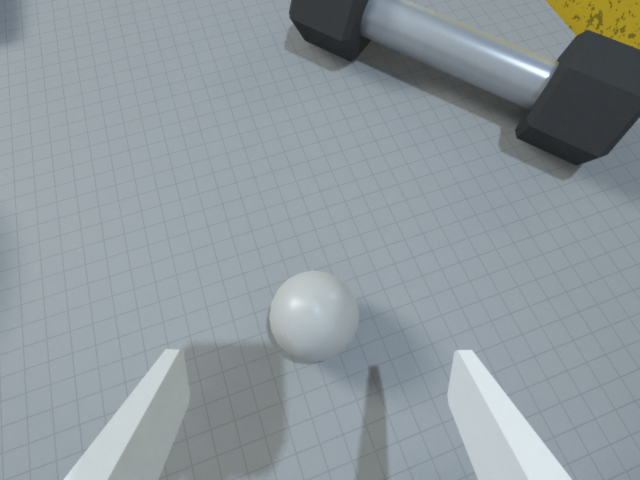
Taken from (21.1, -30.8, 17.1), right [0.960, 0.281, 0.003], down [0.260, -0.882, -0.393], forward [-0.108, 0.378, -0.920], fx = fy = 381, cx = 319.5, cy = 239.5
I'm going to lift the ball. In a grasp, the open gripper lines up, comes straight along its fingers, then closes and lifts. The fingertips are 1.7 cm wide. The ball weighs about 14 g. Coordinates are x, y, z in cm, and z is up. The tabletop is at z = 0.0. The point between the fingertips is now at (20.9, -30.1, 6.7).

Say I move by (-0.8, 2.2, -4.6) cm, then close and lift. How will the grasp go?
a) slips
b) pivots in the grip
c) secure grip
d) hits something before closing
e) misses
c

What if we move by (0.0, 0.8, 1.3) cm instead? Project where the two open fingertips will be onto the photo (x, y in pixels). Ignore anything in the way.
(183, 332) and (473, 333)

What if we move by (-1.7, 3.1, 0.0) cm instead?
(177, 247) and (409, 248)

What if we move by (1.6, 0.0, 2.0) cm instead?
(227, 388) and (557, 389)
